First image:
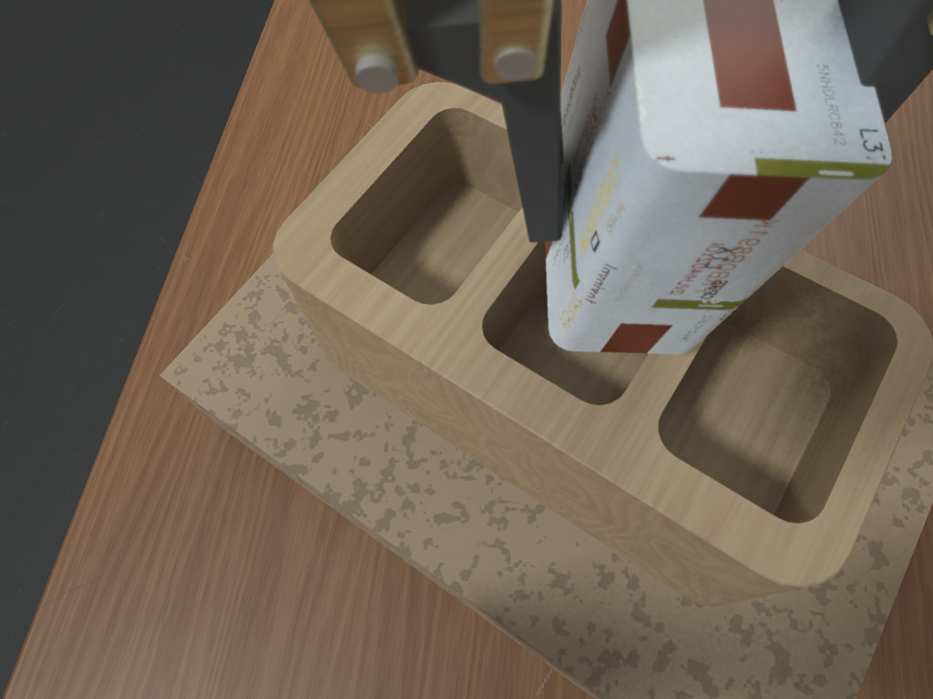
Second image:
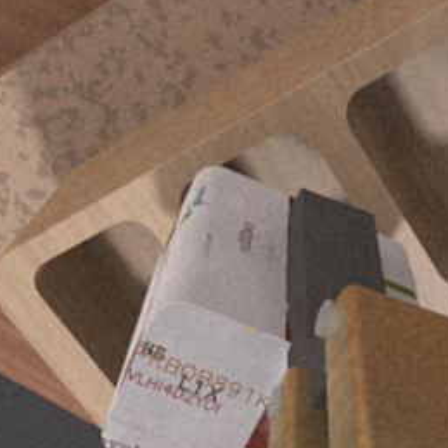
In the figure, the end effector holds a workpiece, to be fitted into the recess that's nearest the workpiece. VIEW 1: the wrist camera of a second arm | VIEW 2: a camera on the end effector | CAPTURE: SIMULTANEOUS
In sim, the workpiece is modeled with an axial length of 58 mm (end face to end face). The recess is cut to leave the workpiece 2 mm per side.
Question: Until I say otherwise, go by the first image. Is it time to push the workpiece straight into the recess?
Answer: Not yet. Swing the workpiece's back end 7 deg left and 2 deg farther from the camera, pivoting on its leading end. Turn it 34 deg clockwise, as seen from its back end. Move the workpiece 3 mm closer to the camera. Then slide it straight in.
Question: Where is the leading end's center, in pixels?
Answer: [616, 244]
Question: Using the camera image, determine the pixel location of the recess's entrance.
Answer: [599, 283]
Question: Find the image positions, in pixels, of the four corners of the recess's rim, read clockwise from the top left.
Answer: [591, 171], [721, 235], [609, 417], [469, 333]
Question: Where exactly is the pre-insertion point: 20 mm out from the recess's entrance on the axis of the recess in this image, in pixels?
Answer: [615, 230]
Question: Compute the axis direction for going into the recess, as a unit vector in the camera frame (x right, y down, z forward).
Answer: [0.03, 0.43, 0.90]
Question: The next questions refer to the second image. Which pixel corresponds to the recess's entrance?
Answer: [296, 253]
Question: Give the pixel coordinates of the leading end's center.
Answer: [282, 264]
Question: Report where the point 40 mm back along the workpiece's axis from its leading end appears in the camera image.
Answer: [278, 367]
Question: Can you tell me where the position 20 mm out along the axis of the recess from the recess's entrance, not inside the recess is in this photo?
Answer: [285, 300]
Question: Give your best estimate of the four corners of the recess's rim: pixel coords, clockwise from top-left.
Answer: [167, 194], [299, 121], [419, 311], [293, 369]
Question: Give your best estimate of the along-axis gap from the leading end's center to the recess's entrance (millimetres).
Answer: 11 mm
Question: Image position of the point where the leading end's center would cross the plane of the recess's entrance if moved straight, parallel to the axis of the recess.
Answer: [288, 241]
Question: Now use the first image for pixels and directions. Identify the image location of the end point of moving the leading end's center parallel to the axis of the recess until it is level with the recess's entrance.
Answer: [607, 272]
